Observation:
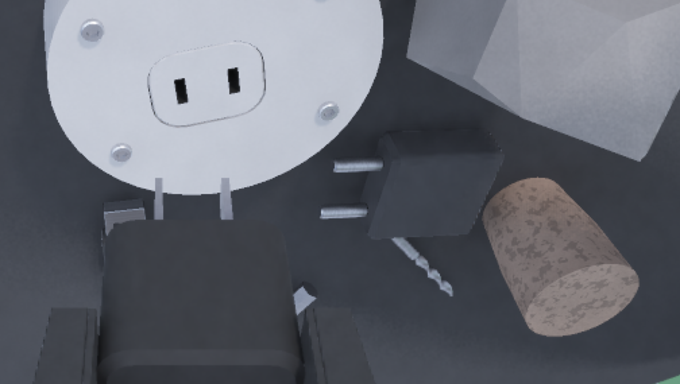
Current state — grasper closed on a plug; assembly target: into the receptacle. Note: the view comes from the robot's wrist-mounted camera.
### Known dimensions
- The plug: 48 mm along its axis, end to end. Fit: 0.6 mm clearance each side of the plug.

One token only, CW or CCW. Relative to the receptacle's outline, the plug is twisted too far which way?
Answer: CW
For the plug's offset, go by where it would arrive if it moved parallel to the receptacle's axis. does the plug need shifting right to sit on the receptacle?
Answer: yes
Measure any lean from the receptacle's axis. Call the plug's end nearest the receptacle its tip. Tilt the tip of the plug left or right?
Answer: Left
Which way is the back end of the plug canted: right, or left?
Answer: It's canted left.
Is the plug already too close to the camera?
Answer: Yes
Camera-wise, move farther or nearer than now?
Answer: Farther
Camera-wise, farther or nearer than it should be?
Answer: Nearer
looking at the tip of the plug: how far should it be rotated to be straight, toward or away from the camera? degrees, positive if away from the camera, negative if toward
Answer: -3.9°
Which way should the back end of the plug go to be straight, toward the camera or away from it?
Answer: Away from the camera, by 3.9°.
